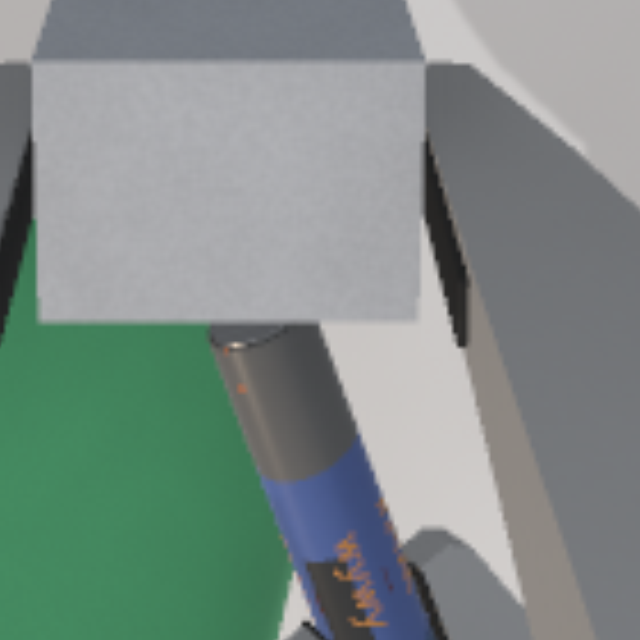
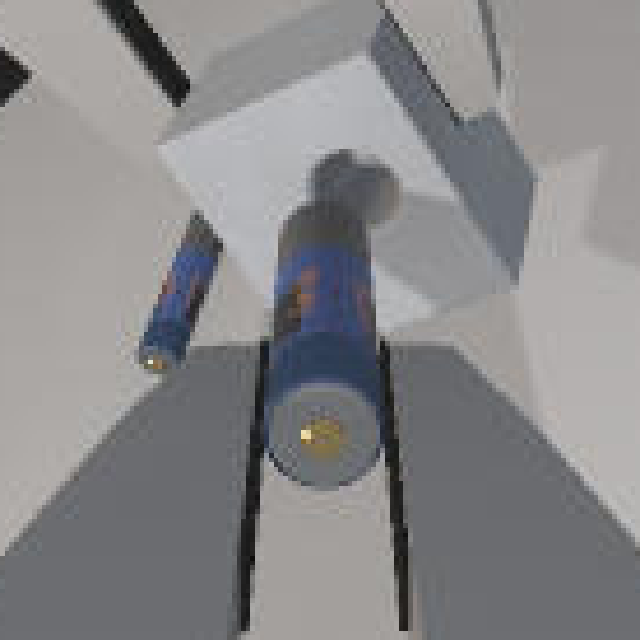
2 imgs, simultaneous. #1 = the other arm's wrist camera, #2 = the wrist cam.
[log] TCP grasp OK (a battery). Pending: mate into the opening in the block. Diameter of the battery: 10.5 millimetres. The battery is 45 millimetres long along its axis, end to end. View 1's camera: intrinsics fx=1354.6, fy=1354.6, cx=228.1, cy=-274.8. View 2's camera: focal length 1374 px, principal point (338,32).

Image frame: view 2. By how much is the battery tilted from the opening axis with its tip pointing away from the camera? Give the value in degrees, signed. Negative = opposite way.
19
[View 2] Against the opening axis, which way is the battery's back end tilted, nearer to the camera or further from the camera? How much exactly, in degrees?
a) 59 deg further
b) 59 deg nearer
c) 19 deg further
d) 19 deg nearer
d
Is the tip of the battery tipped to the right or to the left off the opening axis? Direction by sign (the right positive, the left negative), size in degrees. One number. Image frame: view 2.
-8
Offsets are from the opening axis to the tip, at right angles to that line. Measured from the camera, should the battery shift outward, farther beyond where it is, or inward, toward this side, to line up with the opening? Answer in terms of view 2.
Inward
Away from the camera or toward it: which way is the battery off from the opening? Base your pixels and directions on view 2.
away
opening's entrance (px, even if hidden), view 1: (274,220)
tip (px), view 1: (257,313)
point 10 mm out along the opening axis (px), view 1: (273,314)
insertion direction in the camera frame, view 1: [0.00, -0.98, -0.19]
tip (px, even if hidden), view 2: (323,242)
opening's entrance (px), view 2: (355,194)
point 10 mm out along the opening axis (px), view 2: (336,243)
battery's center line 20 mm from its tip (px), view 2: (323,315)
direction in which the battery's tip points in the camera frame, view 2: [-0.01, -0.22, 0.98]
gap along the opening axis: 9.5 mm
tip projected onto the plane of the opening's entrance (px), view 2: (342,195)
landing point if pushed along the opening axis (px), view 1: (257,223)
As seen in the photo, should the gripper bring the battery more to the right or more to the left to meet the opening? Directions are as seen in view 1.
It should bring it more to the right.
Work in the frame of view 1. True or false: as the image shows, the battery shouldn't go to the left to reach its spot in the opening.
True
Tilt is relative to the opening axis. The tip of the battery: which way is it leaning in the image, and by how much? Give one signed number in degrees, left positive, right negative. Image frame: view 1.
20°
